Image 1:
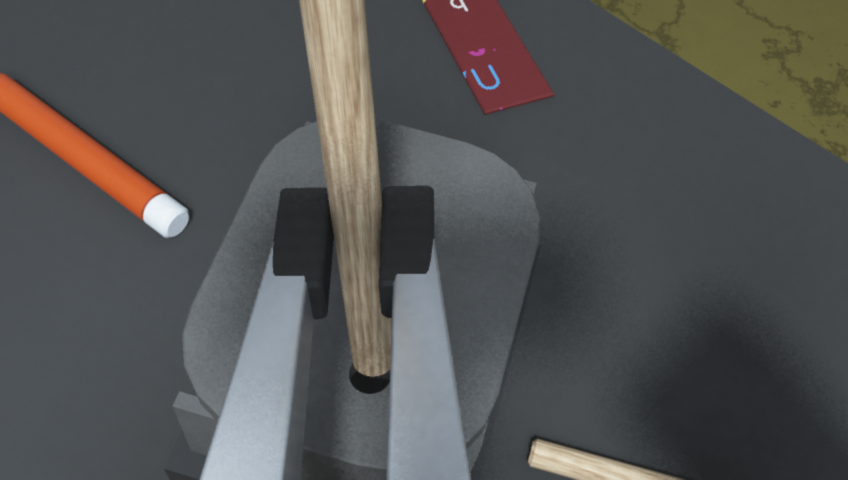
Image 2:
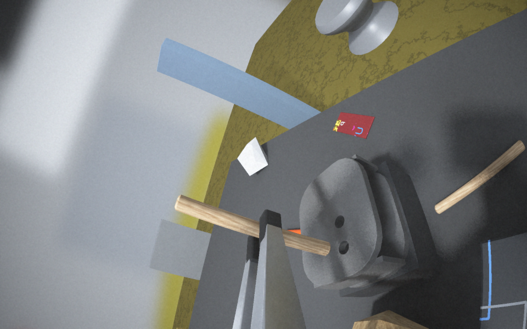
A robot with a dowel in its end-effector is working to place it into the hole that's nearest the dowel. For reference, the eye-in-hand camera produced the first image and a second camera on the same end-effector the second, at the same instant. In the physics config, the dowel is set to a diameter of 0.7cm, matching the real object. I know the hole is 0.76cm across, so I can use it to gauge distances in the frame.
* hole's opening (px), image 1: (370, 374)
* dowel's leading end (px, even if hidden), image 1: (374, 361)
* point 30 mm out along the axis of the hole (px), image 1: (373, 291)
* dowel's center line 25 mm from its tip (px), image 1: (362, 263)
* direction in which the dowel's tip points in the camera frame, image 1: [0.03, 0.66, 0.75]
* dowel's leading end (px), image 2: (327, 249)
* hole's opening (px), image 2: (343, 247)
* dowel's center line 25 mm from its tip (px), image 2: (282, 236)
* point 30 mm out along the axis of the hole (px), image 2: (299, 237)
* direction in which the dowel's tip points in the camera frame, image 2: [0.91, 0.35, 0.21]
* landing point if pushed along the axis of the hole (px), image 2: (346, 252)
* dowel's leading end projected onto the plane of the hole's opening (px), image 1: (372, 395)
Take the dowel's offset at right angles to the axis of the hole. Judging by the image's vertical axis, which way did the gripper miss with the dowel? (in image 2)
Down
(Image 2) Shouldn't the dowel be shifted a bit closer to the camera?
No
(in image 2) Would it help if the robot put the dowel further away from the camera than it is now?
Yes
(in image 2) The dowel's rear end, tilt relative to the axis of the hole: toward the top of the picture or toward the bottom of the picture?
up
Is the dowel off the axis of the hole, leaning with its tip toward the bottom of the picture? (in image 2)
yes
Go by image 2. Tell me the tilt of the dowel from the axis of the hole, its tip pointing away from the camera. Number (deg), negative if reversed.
-10
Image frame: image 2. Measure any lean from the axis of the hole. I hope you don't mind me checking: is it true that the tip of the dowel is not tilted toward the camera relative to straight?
No
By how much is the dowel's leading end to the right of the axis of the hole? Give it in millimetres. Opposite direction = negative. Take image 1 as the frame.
0.6
